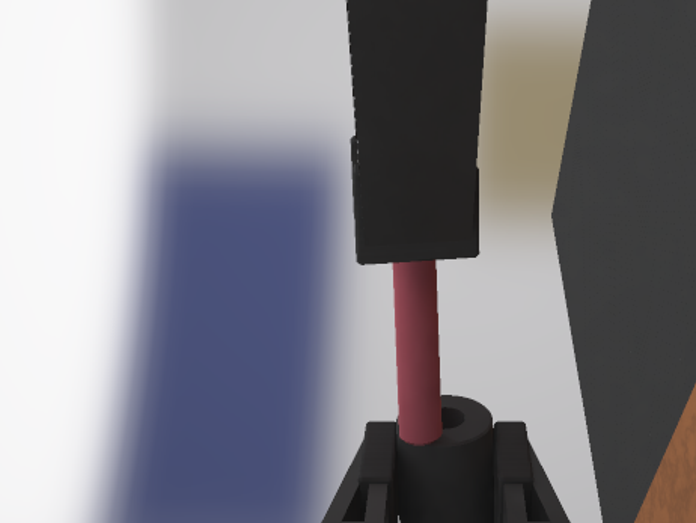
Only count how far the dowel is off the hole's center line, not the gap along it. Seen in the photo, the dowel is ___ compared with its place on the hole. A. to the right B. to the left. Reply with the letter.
B
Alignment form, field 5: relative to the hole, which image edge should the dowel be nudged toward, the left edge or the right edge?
Right edge
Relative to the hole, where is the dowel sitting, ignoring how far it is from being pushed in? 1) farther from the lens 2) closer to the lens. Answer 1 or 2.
2
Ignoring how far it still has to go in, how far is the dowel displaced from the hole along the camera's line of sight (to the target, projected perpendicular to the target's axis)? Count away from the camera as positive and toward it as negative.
-7.8 mm
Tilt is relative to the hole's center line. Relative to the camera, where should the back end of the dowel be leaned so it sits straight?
Toward the camera
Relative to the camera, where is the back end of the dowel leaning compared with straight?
Away from the camera
